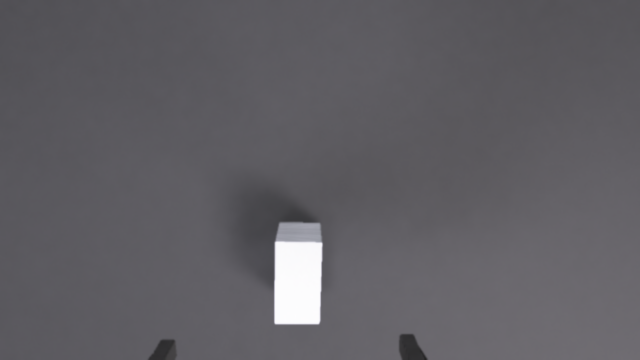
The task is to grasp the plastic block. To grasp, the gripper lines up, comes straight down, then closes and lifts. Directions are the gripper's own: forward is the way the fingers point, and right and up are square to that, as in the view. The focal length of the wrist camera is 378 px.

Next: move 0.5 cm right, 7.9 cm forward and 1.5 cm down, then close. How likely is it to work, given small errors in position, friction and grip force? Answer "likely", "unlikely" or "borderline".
likely
